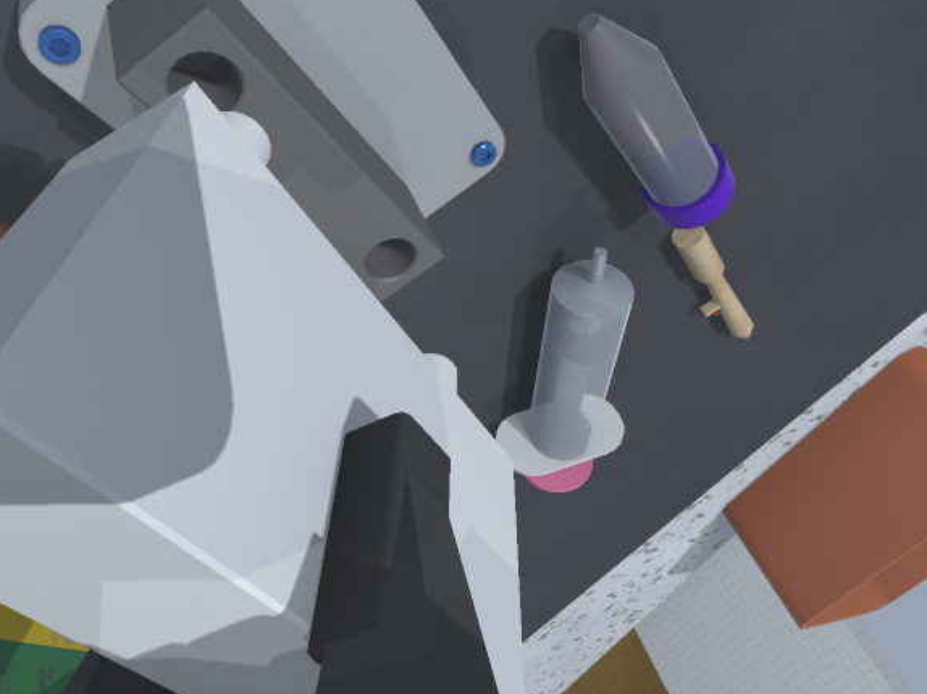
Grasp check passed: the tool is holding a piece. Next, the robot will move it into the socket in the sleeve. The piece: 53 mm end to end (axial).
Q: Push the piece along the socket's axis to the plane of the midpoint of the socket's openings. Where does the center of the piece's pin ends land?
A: (313, 187)
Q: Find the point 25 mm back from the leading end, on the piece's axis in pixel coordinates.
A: (315, 408)
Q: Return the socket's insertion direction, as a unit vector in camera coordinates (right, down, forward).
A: [-0.37, -0.70, 0.61]
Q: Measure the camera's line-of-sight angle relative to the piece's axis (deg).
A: 37.6
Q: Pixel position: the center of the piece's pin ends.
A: (345, 270)
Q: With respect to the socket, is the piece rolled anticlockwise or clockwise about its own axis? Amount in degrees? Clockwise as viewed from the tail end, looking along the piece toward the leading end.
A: 1.4° clockwise
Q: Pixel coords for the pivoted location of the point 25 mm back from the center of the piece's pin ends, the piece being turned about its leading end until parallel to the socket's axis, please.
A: (402, 414)
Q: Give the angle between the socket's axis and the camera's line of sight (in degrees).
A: 37.4
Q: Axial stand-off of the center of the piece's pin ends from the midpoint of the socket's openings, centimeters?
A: 1.90 cm
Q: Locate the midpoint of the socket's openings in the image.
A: (312, 187)
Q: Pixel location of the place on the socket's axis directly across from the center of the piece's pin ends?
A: (345, 270)
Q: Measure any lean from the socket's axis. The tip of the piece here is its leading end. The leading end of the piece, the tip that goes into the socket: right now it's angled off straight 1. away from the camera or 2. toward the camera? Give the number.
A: 1
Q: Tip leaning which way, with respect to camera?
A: Away from the camera.
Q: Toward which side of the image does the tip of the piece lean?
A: Right
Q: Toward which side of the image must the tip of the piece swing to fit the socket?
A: Left
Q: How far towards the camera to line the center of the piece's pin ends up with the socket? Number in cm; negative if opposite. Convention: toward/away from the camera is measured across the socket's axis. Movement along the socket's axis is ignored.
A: 0.00
